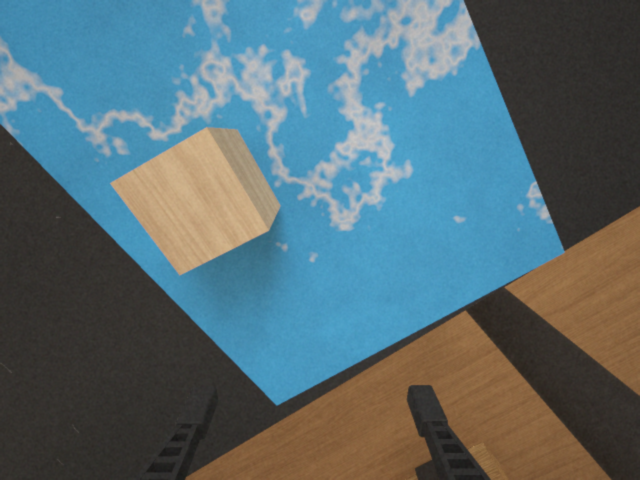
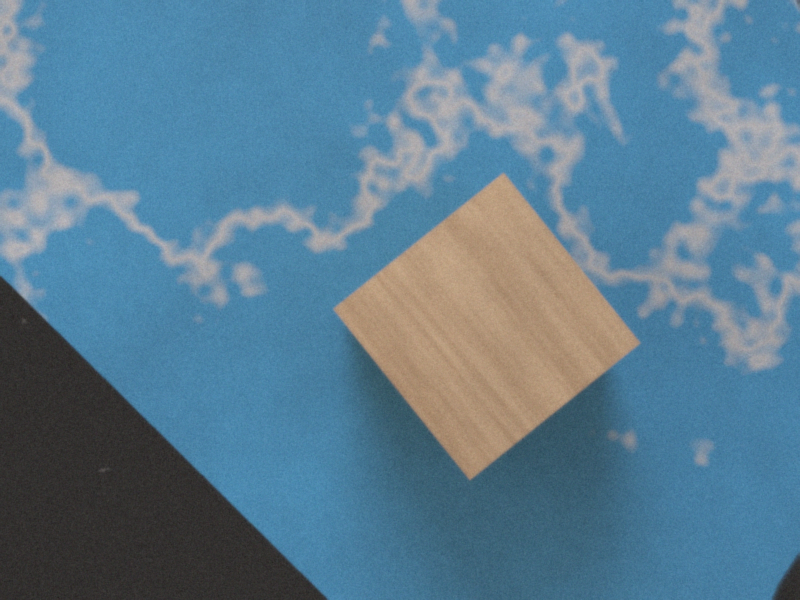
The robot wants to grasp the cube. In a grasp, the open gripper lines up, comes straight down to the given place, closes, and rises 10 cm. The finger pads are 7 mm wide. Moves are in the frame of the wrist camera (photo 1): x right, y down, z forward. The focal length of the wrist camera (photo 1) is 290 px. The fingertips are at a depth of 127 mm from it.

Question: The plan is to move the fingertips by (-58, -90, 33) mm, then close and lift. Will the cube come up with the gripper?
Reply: Yes.

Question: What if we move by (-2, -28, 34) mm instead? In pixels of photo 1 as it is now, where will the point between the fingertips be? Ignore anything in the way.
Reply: (311, 310)

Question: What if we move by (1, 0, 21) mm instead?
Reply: (316, 371)

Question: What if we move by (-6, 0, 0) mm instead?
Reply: (298, 393)

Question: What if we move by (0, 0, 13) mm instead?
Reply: (313, 379)

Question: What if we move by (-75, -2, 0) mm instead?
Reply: (142, 389)

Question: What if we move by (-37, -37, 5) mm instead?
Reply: (231, 307)

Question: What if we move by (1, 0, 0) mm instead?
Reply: (316, 393)

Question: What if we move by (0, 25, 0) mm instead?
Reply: (313, 450)
